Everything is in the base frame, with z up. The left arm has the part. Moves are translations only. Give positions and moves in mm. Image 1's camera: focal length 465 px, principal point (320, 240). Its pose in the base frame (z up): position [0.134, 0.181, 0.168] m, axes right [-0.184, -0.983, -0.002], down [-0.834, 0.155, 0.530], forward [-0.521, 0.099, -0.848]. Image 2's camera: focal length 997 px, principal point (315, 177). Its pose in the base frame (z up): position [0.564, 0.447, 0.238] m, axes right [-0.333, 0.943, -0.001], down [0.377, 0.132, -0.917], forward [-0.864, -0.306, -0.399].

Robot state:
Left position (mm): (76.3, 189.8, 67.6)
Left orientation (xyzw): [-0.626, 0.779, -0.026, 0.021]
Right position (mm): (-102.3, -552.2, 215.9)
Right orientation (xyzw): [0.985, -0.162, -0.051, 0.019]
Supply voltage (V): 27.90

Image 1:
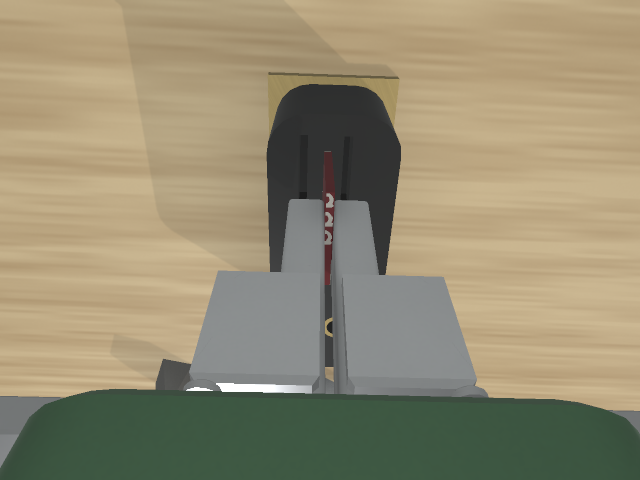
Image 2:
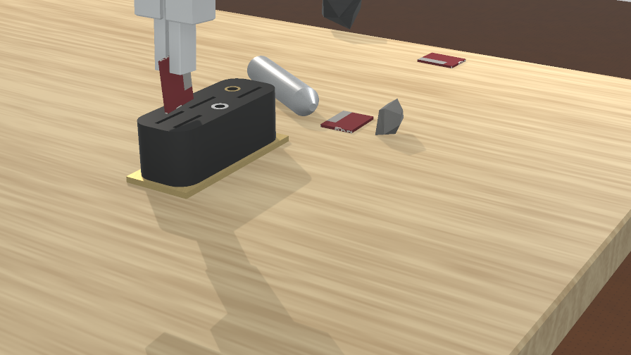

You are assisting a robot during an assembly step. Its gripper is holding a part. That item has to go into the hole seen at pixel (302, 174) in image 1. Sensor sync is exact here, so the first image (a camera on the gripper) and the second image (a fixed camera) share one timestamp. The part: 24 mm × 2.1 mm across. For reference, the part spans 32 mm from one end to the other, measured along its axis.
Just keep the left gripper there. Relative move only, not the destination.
(0.0, 0.0, 0.0)
